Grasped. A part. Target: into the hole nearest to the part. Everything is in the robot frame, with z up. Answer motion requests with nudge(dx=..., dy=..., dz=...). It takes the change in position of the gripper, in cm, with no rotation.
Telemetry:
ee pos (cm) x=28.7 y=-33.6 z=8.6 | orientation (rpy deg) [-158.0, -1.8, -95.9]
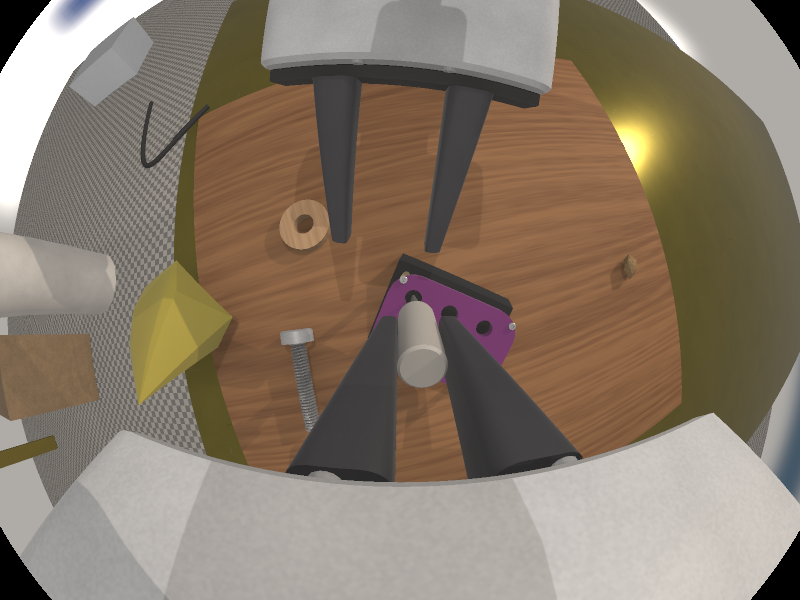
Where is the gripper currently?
x=28.7 y=-33.6 z=8.6
